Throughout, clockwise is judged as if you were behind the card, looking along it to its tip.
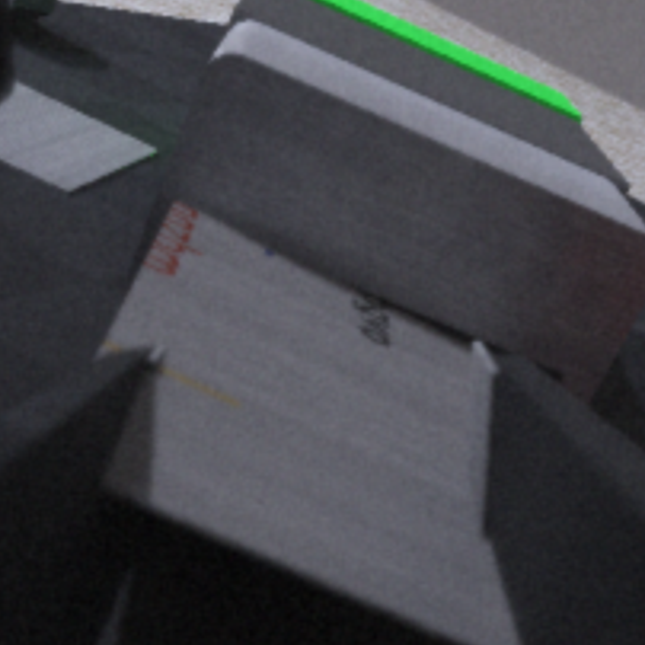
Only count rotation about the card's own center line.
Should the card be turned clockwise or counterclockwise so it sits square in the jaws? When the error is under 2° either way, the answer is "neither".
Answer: counterclockwise
